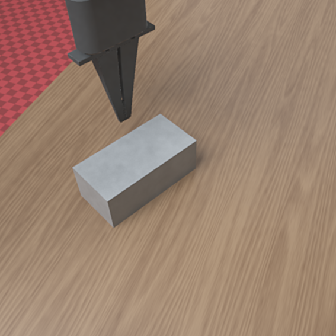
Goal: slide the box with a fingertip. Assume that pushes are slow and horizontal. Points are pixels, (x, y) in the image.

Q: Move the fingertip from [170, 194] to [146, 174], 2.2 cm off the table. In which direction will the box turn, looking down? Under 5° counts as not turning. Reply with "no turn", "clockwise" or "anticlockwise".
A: no turn
